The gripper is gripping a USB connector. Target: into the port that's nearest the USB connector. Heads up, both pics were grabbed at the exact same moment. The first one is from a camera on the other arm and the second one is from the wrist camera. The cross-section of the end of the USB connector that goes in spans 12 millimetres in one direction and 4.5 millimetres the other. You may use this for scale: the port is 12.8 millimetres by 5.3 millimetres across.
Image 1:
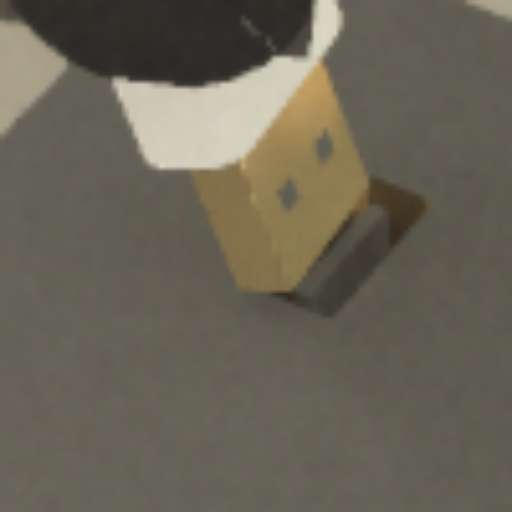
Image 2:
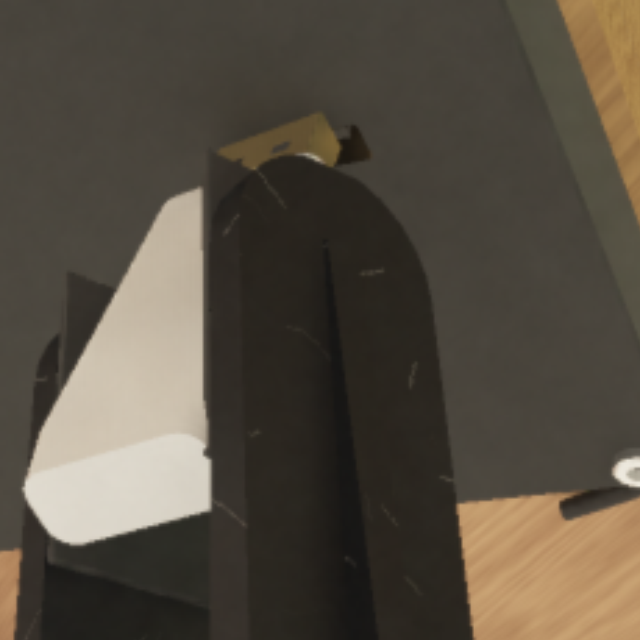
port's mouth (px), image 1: x=350, y=246
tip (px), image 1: x=305, y=238
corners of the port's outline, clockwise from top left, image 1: x=369, y=174, x=434, y=201, x=331, y=320, x=266, y=292
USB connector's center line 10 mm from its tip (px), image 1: x=257, y=118
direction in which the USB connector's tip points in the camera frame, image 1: [0.31, 0.71, 0.63]
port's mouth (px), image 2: x=305, y=152
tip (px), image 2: x=279, y=148
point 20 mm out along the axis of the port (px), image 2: x=282, y=307
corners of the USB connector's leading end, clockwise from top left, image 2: x=218, y=148, x=322, y=110, x=342, y=147, x=238, y=184
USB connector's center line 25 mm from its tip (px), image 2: x=219, y=280
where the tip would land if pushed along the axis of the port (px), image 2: x=281, y=140
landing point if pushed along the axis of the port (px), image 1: x=307, y=250
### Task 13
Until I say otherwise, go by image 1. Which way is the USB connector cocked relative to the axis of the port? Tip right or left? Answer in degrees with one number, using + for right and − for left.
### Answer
14
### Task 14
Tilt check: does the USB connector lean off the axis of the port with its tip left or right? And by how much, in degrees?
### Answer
14 degrees right
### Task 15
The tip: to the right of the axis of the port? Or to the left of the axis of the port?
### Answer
left
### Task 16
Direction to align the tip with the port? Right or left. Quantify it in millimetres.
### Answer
3.0 mm right
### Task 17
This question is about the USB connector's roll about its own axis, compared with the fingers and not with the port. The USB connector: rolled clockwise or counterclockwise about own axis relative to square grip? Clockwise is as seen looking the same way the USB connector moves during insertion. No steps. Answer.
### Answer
clockwise
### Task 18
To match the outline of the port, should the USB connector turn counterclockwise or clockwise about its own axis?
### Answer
clockwise
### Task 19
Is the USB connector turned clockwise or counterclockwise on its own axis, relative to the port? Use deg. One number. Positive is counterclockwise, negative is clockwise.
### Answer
8
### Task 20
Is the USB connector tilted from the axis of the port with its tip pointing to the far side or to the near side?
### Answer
near side
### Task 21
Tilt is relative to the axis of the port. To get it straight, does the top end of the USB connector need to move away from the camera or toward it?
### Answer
Toward
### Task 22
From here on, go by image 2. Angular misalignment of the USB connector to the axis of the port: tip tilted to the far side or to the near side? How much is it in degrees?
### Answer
17 degrees to the far side
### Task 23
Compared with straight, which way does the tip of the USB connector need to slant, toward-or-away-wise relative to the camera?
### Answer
Toward the camera
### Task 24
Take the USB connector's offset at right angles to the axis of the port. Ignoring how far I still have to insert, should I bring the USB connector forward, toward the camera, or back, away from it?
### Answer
I should bring it back.
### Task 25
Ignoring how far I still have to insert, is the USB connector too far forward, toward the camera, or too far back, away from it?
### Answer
It's too far forward.
